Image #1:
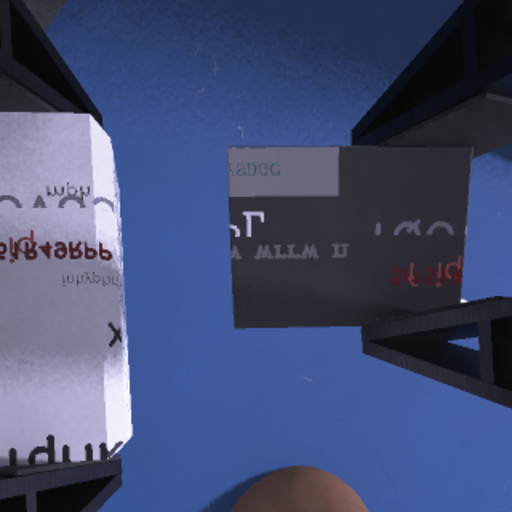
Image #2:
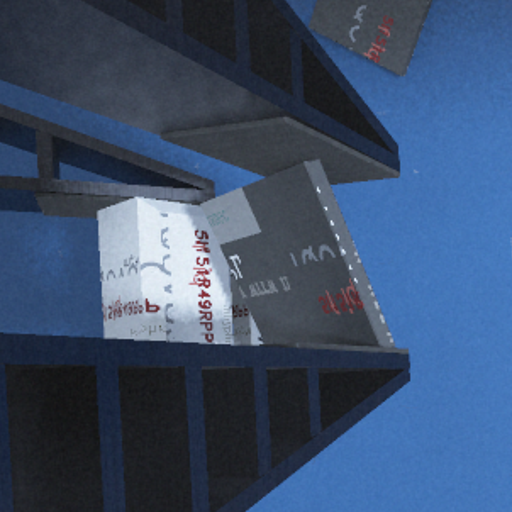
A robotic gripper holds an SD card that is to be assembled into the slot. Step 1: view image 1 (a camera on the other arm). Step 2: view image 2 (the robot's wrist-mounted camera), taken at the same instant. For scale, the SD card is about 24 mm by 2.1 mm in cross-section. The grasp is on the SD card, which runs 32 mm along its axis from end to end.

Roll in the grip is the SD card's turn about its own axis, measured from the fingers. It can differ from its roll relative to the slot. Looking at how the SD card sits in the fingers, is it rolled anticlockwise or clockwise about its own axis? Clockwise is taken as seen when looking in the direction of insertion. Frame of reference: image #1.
anticlockwise
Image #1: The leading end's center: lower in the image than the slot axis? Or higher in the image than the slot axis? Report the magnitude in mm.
higher, 9.8 mm
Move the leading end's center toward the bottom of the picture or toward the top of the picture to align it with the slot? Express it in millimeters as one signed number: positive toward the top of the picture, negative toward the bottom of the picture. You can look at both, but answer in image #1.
-9.8
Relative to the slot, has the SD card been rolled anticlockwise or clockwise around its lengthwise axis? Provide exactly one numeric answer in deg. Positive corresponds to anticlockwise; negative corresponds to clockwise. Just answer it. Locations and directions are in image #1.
+23
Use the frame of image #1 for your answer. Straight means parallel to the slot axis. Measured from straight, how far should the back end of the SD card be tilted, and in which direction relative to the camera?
8°, away from the camera
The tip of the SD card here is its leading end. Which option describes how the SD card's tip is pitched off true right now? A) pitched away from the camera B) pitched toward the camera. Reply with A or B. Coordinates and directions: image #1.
A
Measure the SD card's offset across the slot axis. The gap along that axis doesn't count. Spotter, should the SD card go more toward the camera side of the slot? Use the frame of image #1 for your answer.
No
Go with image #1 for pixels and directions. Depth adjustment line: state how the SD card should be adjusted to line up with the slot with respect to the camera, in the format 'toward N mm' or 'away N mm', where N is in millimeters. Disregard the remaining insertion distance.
away 6.6 mm
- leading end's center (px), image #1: (230, 240)
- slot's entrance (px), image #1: (123, 314)
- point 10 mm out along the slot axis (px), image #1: (194, 312)
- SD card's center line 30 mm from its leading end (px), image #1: (450, 238)
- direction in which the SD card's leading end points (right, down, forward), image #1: [-1.00, 0.03, -0.06]
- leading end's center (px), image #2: (242, 281)
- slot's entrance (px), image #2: (243, 345)
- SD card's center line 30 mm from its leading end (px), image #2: (344, 259)
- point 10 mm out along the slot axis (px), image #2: (277, 341)
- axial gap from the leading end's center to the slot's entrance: 14.8 mm
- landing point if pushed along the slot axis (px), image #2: (191, 291)
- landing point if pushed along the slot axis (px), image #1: (117, 242)
